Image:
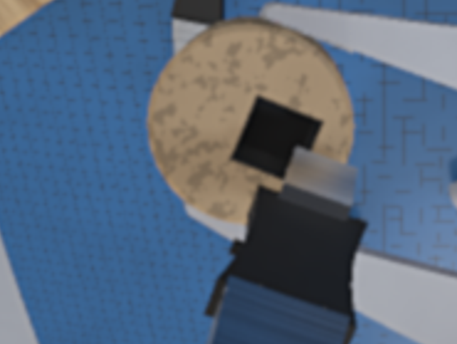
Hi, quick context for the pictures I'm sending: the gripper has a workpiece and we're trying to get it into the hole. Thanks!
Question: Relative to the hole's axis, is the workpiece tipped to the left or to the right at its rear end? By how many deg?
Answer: 7 degrees left
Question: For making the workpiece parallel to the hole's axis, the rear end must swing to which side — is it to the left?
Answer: No
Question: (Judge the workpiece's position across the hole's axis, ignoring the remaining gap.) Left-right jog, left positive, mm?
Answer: 10.1 mm
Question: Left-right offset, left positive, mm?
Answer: -10.1 mm
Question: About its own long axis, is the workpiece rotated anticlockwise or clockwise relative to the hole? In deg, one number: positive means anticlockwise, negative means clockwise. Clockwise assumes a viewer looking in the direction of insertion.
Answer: +3
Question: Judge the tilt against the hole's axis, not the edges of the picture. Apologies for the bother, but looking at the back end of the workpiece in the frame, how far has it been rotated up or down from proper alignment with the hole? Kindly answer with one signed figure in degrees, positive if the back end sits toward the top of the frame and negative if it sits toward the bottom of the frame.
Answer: -7°
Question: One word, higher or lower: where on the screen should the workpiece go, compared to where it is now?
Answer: higher
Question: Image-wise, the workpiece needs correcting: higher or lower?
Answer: Higher
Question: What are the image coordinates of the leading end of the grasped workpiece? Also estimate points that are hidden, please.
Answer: [316, 184]
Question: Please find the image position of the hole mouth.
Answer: [276, 140]
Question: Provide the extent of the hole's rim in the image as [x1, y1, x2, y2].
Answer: [231, 96, 322, 184]
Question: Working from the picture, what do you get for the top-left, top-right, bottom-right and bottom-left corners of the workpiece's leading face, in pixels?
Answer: [297, 147], [356, 167], [335, 219], [278, 199]
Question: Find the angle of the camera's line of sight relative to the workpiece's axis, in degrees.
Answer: 23
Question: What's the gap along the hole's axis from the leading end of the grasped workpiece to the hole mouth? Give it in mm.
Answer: Can't tell exactly from nearly end-on: roughly 0 to 16 mm. A side view would settle it.
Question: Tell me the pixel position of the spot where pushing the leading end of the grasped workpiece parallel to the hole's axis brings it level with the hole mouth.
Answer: [315, 174]
